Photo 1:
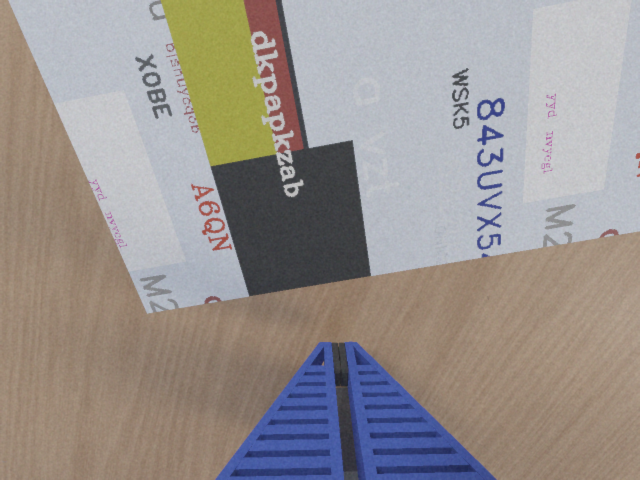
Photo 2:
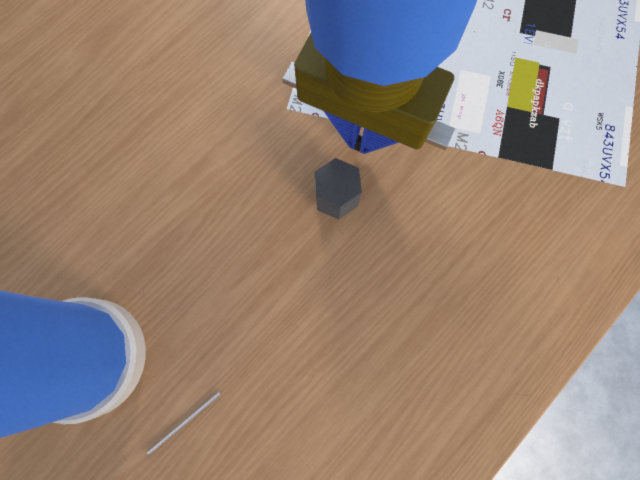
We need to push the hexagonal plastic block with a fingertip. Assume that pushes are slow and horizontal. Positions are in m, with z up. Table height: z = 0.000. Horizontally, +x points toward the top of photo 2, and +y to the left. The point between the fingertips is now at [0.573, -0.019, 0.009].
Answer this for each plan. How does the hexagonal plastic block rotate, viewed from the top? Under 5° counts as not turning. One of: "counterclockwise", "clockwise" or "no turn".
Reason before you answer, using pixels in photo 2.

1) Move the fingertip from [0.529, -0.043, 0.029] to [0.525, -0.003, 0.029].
Center of mass: [337, 189]
Path: [393, 188] to [341, 193]
Looking along the push, its line passes 0.007 m left of the center of mass.
Pushing on the left turns it clockwise.
Answer: clockwise
